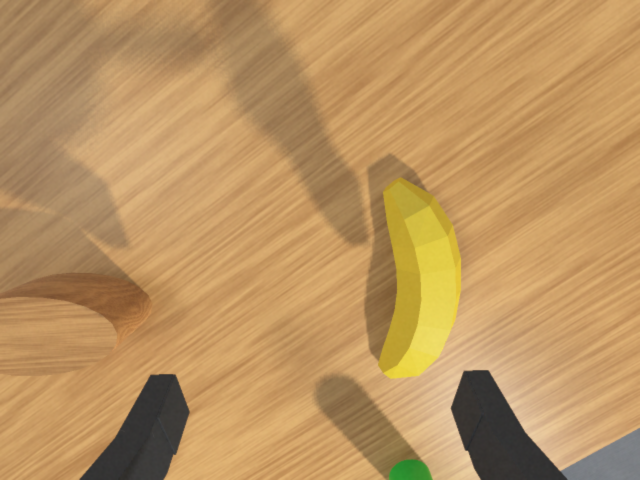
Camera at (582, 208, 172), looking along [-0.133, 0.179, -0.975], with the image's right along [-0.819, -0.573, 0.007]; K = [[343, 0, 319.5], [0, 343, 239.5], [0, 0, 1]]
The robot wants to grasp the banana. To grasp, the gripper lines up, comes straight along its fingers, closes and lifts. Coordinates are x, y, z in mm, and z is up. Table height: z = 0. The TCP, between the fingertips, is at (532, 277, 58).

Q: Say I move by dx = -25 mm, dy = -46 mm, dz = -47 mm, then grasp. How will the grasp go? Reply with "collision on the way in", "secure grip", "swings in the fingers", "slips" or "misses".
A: secure grip
